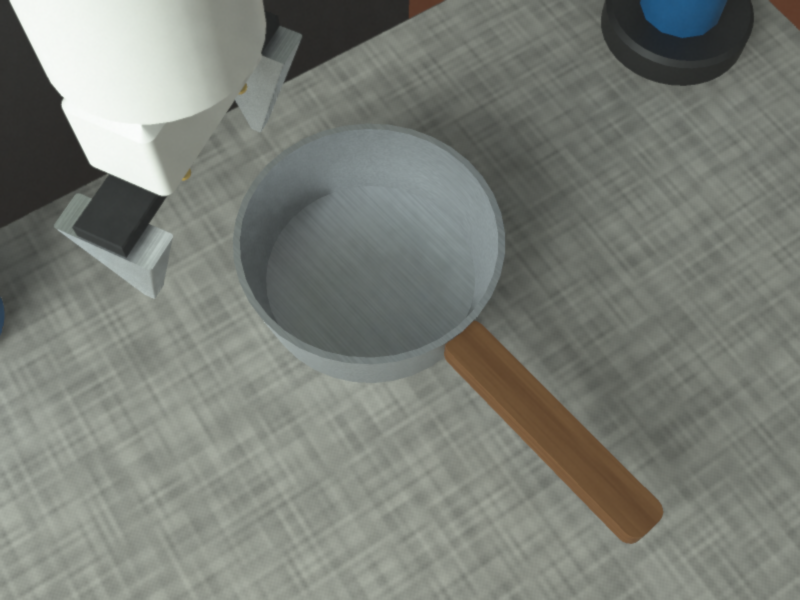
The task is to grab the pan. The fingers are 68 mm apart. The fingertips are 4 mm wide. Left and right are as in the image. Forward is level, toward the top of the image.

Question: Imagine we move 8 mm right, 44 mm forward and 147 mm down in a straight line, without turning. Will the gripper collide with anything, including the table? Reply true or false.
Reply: false
